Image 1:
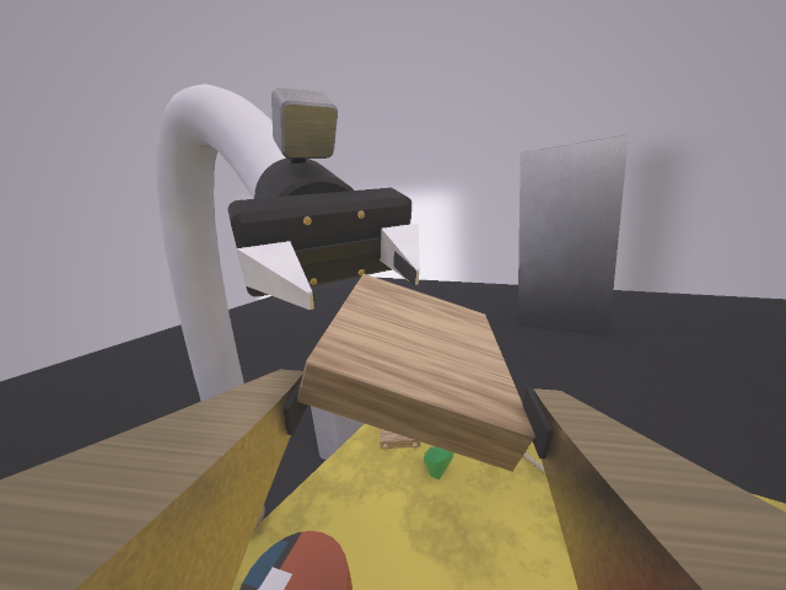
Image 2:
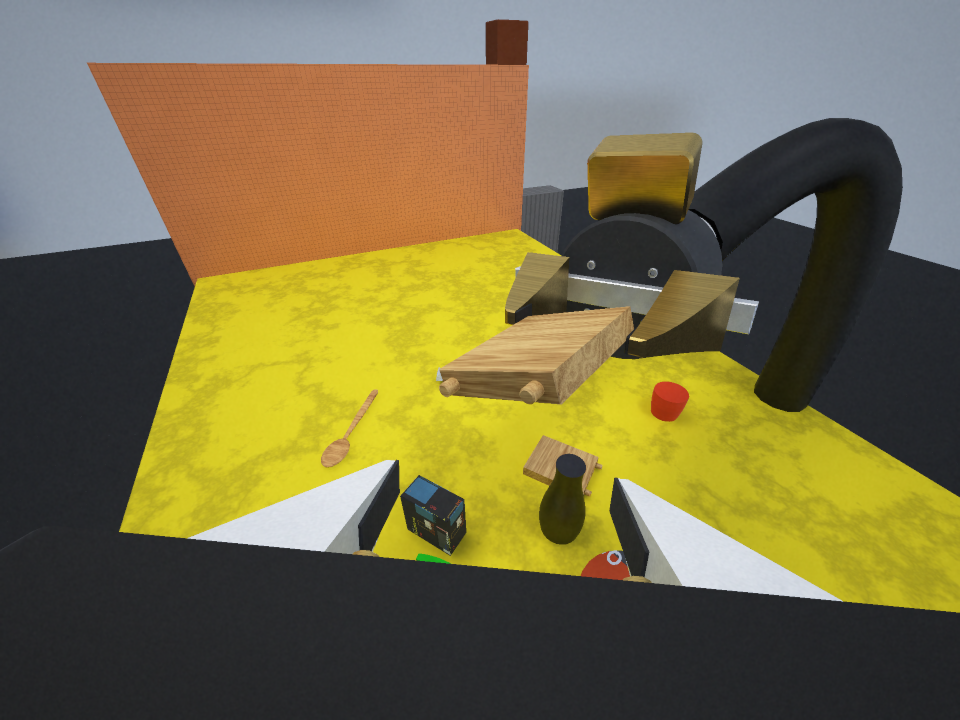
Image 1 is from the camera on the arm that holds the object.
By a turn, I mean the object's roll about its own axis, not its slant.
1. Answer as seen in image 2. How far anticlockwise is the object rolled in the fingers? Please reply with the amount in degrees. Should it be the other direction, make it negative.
16
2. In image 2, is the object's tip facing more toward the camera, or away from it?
toward
